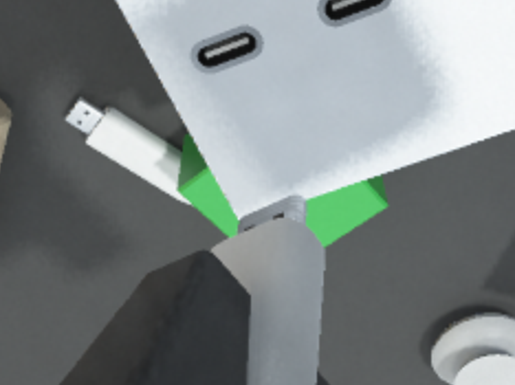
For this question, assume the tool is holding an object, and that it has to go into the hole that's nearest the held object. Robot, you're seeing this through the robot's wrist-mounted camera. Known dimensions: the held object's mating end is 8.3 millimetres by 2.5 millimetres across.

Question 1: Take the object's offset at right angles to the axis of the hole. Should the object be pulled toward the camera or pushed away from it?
pulled
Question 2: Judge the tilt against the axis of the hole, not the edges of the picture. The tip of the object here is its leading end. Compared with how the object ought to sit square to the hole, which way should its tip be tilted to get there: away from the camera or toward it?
Away from the camera
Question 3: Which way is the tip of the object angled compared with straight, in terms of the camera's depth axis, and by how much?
Toward the camera, 2°
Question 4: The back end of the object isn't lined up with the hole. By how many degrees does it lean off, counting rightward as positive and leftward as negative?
-6°
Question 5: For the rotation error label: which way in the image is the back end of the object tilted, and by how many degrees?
Left, 6°
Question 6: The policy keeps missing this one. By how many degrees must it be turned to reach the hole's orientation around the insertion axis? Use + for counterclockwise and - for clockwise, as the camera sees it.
-9°
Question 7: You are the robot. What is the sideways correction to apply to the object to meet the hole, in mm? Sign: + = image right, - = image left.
-6.2 mm
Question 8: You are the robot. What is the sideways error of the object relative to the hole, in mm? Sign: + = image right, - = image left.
+6.2 mm
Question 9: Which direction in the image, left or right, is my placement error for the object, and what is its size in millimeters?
Right, 6.2 mm
